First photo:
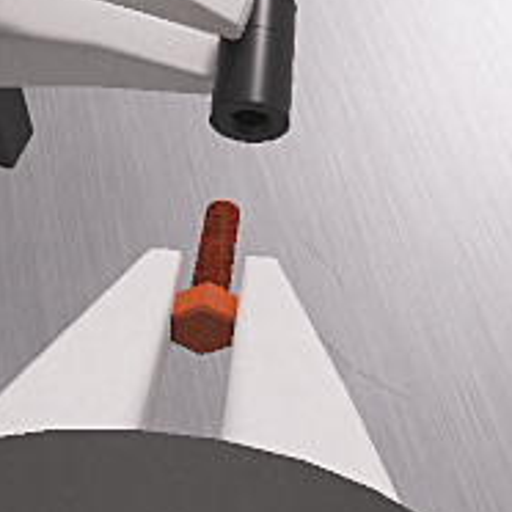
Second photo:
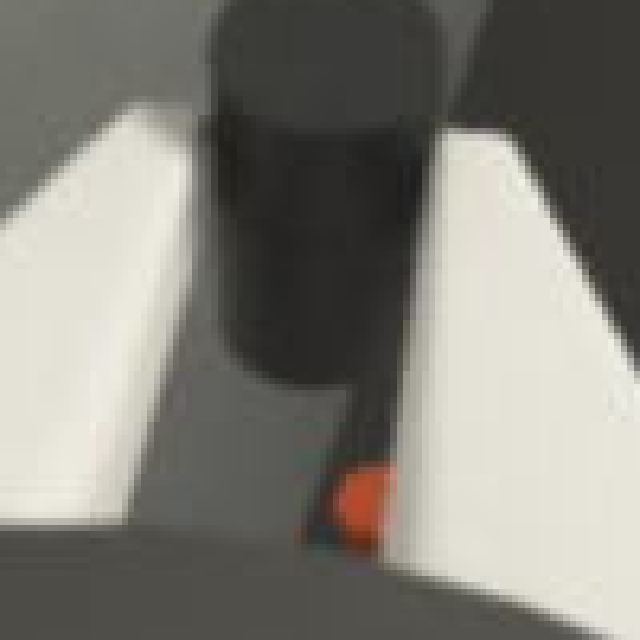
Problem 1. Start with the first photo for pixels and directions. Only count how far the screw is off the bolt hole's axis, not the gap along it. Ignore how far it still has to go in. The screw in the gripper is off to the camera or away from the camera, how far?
To the camera, 4 mm.
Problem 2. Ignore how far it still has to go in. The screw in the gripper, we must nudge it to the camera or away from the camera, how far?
Away from the camera, 4 mm.
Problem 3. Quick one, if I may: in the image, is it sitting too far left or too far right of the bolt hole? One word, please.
left
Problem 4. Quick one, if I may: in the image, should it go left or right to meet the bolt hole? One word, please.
right
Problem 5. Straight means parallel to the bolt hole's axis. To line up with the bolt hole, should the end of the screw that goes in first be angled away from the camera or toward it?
toward
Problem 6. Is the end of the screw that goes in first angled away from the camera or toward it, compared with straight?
away
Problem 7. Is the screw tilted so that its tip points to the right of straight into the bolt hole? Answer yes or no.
yes
